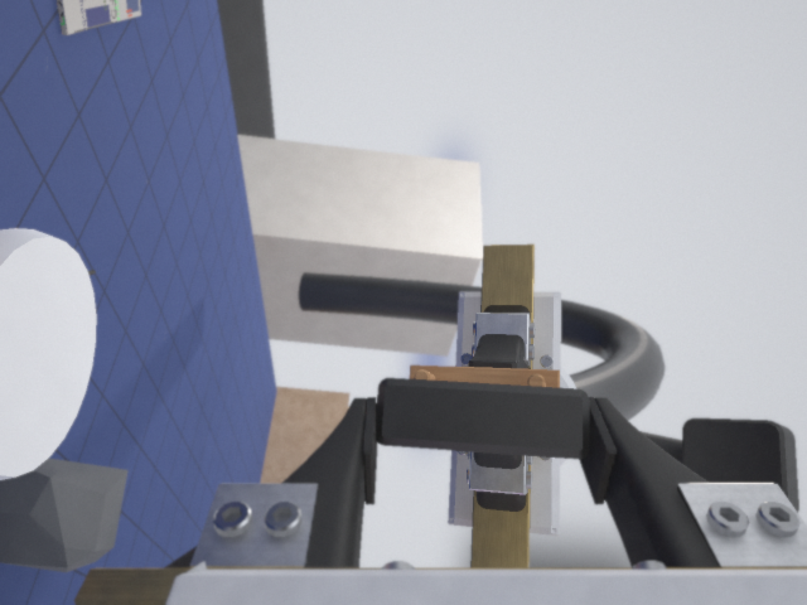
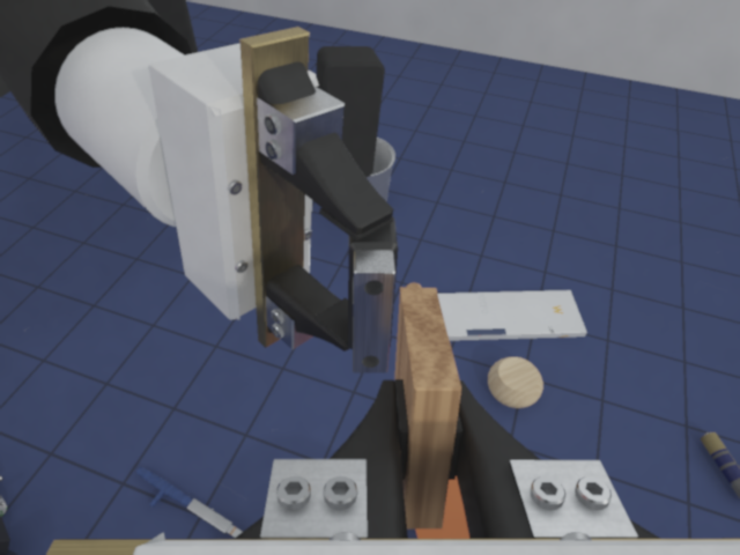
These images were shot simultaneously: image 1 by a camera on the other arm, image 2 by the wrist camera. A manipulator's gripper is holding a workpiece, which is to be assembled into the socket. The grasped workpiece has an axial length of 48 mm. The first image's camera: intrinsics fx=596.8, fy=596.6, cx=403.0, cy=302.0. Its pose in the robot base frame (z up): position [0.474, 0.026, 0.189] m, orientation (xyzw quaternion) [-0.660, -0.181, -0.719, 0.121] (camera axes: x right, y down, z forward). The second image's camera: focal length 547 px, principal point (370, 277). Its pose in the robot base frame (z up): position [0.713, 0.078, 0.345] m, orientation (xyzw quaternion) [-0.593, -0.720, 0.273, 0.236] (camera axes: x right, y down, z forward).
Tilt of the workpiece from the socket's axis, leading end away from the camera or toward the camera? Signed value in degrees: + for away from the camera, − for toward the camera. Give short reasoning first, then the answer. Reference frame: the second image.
If it were straight, the workpiece would be seen about 45° from end-on
It's seen about 35° from end-on
Its tail end leans 45 - 35 = 10° toward the camera, so its leading end points away from the camera
So: 10

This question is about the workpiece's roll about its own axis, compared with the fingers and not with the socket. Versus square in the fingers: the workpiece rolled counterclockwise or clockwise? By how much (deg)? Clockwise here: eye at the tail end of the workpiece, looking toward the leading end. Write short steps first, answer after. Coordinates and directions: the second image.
Across its leading end, its midline runs from (402, 333) to (417, 333)
Square in the fingers, that would run from (402, 333) to (417, 333)
So it's rolled about 0°
So: 0°

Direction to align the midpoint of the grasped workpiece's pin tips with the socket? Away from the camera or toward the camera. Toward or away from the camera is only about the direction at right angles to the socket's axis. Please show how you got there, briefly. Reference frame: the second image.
Leading end at (410, 333), socket at (372, 326)
Gap along the axis ≈ 3.0 mm
Pushed straight in, it lands at (409, 326)
Its miss has a component of 2.3 px away from the camera
Scale that way ≈ 2.5 px/mm
Offset = 2.3 / 2.5 = 0.9 mm
So: Toward
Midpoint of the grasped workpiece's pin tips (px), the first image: (477, 379)
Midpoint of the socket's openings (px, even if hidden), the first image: (475, 421)
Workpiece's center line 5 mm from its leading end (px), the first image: (479, 382)
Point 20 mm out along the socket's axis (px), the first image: (472, 424)
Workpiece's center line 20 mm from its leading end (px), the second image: (416, 378)
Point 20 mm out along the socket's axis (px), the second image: (374, 380)
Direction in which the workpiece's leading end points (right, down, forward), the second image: [-0.02, -0.48, 0.88]
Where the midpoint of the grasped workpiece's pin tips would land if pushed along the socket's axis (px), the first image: (478, 378)
